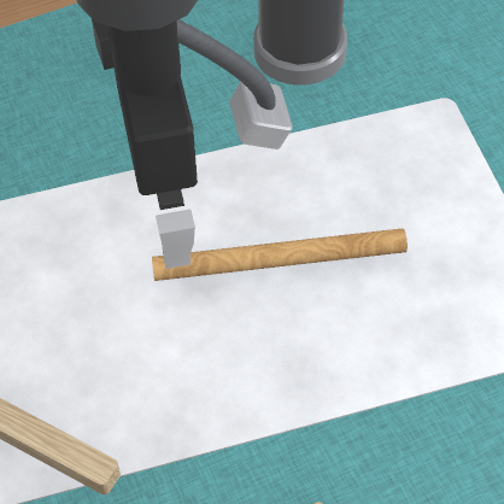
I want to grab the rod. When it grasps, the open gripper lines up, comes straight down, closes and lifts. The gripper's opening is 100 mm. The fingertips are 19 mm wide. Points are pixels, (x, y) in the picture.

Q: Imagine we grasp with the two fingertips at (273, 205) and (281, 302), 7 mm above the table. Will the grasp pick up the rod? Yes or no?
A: Yes
